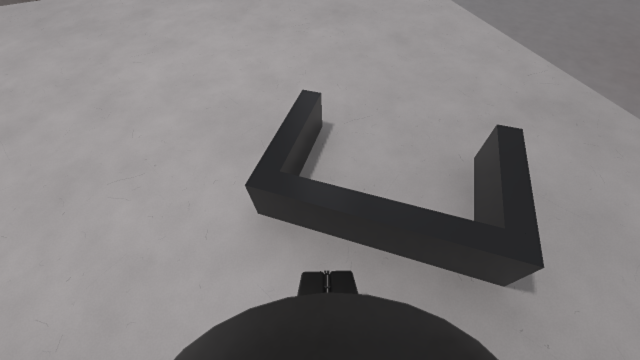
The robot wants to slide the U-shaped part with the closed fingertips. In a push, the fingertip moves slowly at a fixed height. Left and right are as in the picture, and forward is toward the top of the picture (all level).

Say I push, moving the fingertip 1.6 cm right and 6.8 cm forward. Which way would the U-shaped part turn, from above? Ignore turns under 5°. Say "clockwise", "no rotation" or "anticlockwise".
clockwise
